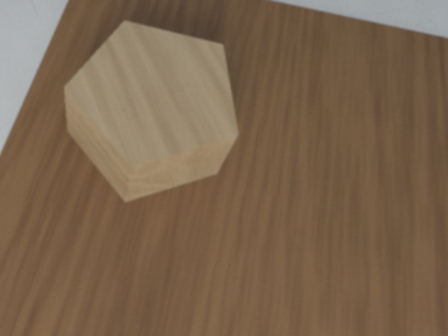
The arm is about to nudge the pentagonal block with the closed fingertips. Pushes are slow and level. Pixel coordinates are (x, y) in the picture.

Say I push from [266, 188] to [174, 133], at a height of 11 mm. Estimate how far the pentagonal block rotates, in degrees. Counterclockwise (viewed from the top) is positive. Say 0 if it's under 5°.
0
